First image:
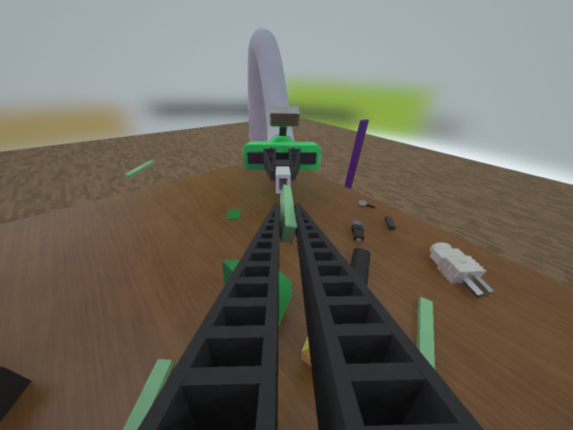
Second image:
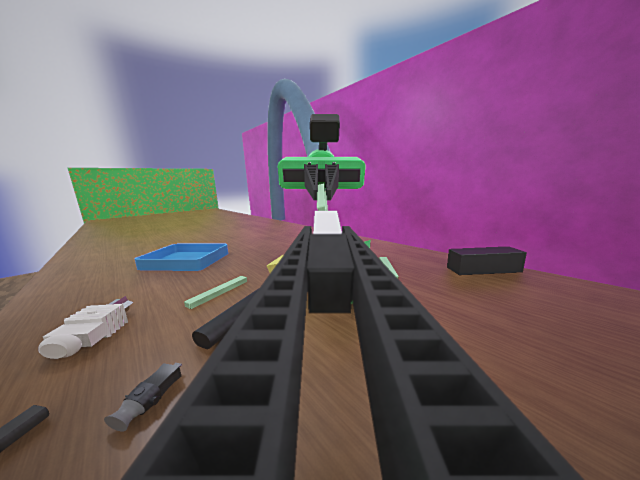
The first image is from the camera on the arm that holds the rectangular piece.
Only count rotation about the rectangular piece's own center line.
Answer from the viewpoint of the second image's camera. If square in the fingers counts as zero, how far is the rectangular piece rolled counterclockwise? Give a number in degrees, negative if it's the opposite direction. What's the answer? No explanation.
+15
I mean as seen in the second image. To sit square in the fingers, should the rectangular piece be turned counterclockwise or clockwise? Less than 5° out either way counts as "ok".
Clockwise
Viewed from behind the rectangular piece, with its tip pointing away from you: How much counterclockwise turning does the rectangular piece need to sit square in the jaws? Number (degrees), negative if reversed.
+15
